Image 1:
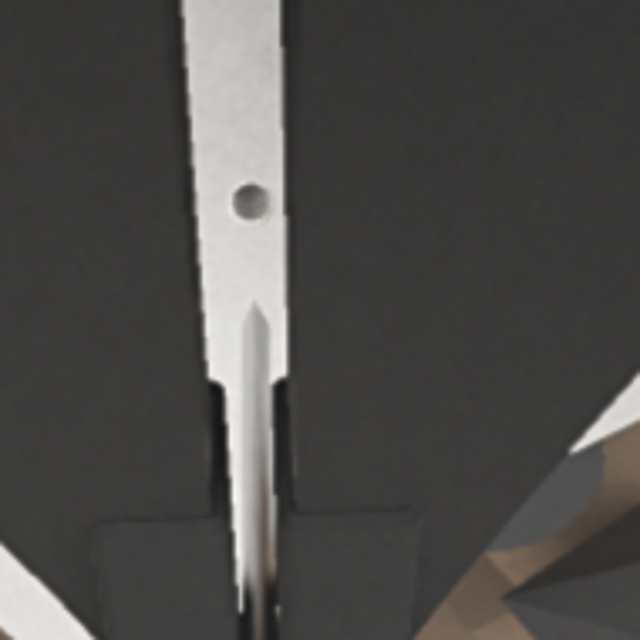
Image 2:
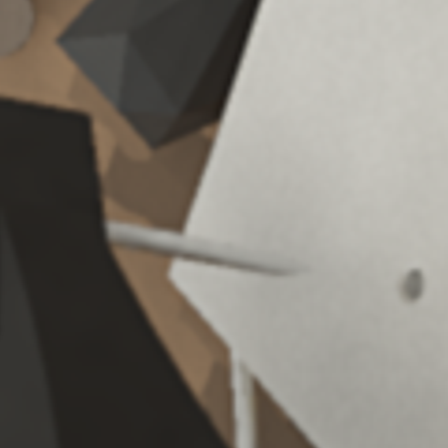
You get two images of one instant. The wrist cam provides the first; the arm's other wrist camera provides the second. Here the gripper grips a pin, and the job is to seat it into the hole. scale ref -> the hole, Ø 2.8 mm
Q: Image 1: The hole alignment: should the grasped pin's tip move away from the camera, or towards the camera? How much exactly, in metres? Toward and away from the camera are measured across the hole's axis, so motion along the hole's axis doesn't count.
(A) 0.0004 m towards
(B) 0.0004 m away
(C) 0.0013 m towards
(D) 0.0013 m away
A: C
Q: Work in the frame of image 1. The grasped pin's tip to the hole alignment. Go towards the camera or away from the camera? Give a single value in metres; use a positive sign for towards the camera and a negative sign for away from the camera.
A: 0.0013
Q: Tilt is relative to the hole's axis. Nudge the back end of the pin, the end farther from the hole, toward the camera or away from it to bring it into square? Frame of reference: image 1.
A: Toward the camera
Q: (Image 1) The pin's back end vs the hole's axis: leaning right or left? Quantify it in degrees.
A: 1° left
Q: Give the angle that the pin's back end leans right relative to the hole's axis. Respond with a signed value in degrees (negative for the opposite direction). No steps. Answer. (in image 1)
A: -1
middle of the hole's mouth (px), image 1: (250, 204)
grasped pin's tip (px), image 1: (255, 301)
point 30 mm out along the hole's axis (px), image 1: (263, 459)
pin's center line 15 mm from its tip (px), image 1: (257, 458)
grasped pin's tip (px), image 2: (309, 269)
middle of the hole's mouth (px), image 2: (411, 284)
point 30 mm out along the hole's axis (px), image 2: (117, 278)
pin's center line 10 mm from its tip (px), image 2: (210, 252)
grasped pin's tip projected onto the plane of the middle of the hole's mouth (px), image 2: (407, 271)
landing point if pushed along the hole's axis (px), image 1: (250, 221)
